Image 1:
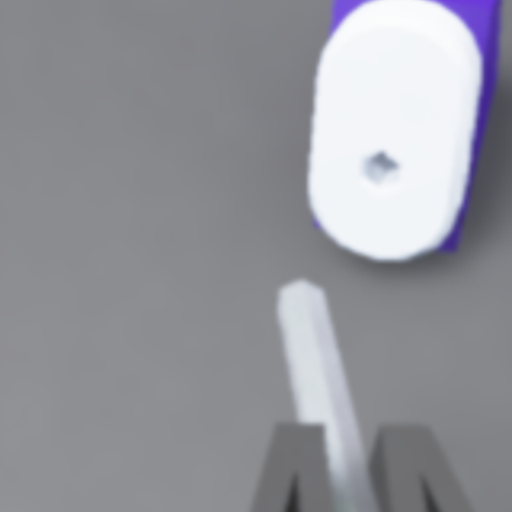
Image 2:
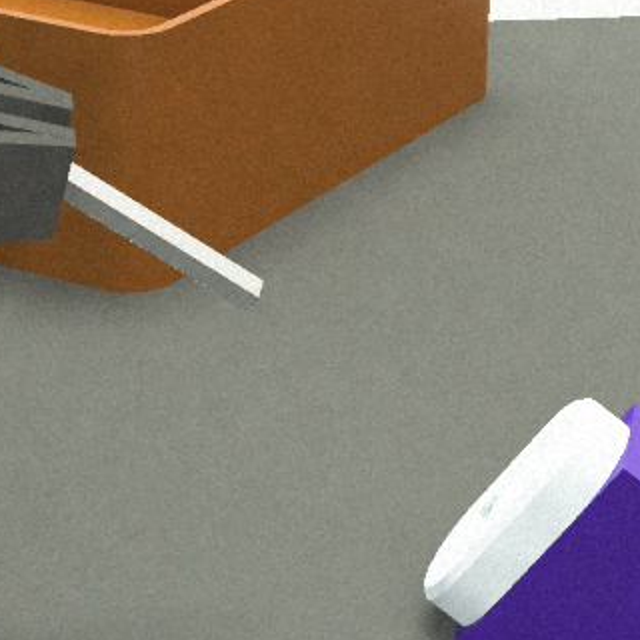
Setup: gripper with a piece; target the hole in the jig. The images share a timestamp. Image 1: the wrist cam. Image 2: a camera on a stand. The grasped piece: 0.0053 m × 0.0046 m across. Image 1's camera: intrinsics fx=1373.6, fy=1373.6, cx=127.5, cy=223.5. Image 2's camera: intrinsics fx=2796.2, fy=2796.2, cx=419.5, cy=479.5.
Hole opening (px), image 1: [380, 172]
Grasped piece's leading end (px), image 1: [299, 299]
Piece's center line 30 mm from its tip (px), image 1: [335, 460]
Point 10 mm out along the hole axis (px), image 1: [365, 204]
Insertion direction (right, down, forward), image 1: [0.36, -0.45, 0.82]
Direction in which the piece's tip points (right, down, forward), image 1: [0.01, -0.43, 0.90]
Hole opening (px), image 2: [483, 513]
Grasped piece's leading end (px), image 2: [252, 295]
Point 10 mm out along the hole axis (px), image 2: [426, 469]
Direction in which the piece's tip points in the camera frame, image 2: [0.75, 0.45, 0.49]
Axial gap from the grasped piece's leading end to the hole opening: 43.7 mm
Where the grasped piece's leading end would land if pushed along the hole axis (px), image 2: [505, 488]
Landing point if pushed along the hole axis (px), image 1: [382, 140]

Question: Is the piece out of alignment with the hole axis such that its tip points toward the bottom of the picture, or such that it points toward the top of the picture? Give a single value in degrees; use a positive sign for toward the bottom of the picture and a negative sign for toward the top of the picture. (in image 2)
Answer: -5

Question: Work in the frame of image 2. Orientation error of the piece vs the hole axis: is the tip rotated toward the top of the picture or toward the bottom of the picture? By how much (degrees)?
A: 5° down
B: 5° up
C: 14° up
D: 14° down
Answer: B

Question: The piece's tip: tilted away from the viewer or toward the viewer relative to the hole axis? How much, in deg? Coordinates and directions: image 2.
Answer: Away, 20°

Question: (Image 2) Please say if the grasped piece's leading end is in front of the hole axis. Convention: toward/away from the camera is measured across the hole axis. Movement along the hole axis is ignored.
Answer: Yes

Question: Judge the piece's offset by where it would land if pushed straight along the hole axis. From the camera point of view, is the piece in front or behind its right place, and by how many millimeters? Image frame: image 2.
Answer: In front, 1.8 mm

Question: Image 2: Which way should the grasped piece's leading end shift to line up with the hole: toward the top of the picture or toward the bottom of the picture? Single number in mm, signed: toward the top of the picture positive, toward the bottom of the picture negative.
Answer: -4.5

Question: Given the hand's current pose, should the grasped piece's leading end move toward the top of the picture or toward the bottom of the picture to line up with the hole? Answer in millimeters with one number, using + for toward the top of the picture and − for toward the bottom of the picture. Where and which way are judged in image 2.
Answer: -4.5
